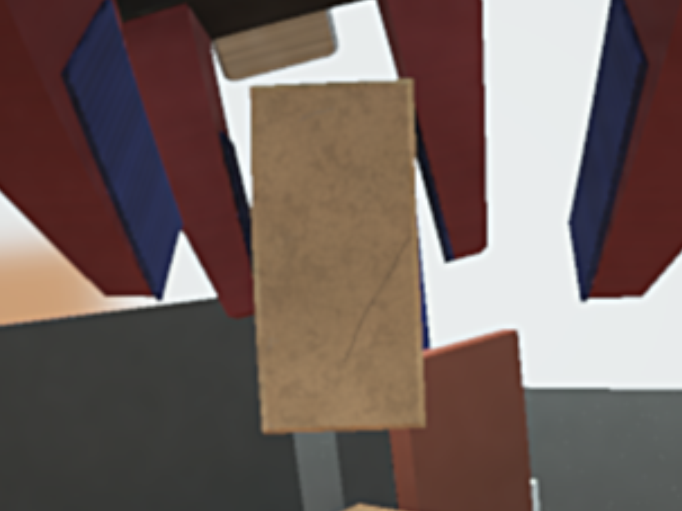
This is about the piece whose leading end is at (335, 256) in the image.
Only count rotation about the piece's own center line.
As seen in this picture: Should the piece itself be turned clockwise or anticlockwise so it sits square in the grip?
Anticlockwise
